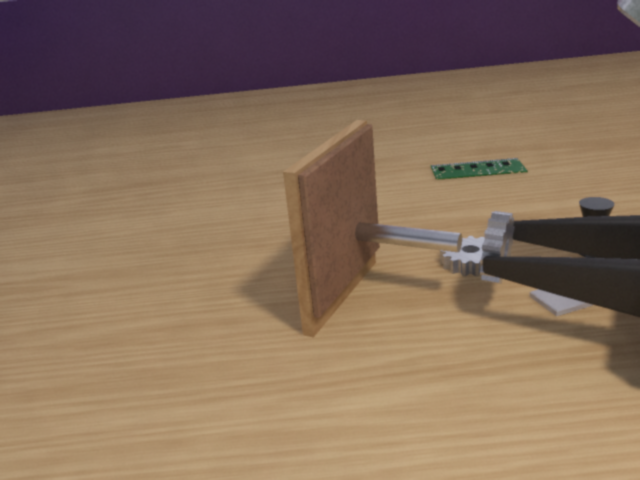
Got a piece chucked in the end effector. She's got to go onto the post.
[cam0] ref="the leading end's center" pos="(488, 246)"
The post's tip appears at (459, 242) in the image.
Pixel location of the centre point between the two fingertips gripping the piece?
(492, 246)

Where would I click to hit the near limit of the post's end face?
(457, 242)

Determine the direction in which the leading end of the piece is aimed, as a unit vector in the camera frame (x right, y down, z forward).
[-0.90, -0.15, 0.41]

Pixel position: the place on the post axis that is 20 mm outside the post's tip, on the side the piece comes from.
(495, 247)

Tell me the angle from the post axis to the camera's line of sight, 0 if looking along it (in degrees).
76°

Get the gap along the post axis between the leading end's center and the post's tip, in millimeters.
16 mm

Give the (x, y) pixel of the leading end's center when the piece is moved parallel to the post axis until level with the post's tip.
(459, 242)

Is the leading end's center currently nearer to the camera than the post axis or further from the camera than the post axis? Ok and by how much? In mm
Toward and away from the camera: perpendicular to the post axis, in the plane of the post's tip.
Hard to tell from this view: somewhere between 3 mm nearer and 7 mm further. A closer look or another angle would help.

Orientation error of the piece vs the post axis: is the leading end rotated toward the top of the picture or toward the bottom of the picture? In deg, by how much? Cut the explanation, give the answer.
up, 2°
